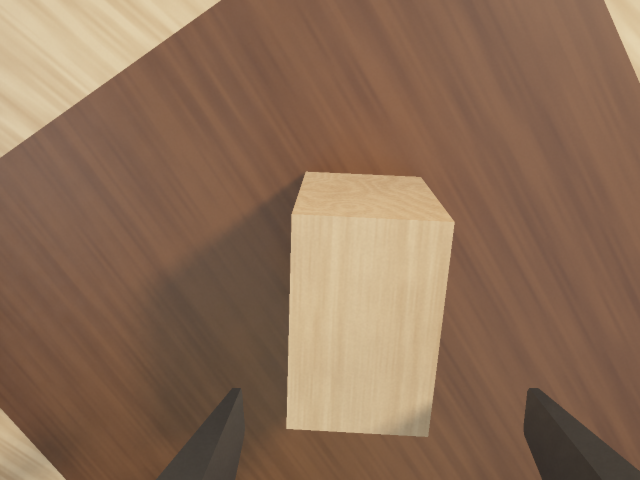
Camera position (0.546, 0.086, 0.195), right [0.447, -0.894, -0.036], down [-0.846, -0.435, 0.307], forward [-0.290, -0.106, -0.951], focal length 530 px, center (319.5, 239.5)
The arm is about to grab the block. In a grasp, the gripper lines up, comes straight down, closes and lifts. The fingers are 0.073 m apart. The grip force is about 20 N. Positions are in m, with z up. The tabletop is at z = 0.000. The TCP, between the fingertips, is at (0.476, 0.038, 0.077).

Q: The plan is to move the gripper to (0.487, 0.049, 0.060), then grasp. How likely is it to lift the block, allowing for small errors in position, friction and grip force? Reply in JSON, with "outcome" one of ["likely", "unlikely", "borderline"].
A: {"outcome": "borderline"}
